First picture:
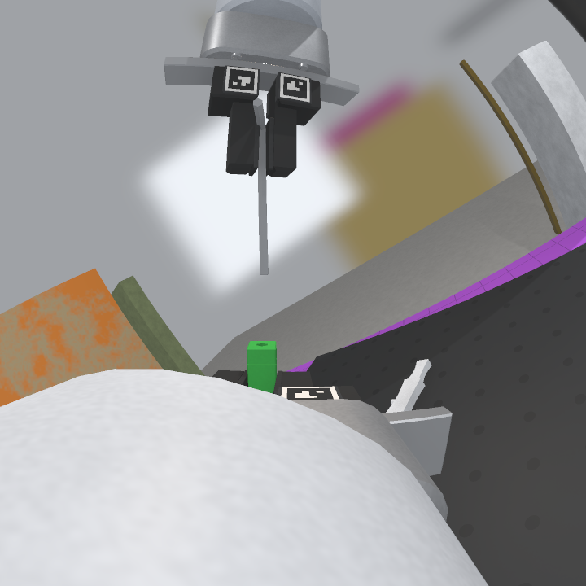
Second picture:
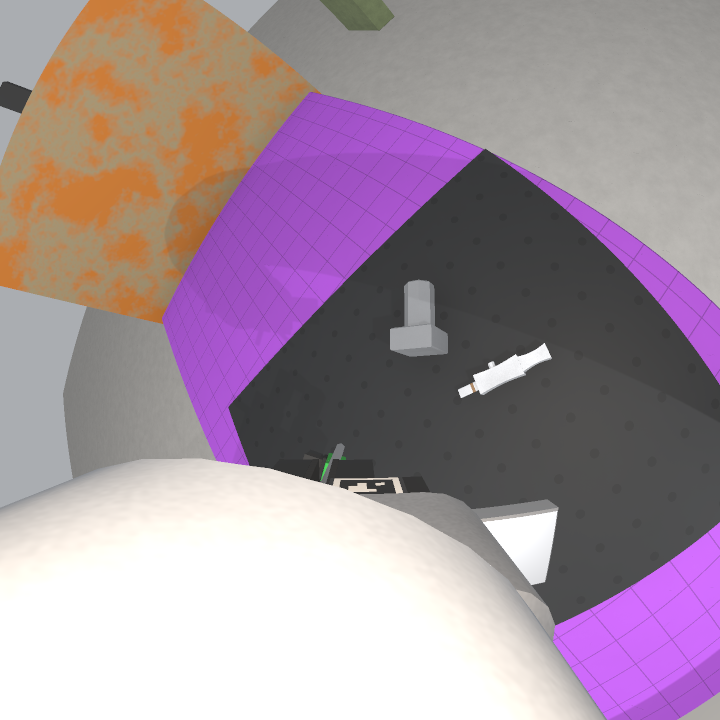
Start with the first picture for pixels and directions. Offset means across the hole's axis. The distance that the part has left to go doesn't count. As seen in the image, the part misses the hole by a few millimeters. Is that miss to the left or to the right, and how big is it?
To the right, 1.2 mm

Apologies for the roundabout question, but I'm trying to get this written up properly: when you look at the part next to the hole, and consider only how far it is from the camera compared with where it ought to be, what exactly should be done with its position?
Move it closer to the camera

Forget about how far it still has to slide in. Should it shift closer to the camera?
Yes

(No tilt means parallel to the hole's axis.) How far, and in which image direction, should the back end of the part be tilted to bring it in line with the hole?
2° to the right
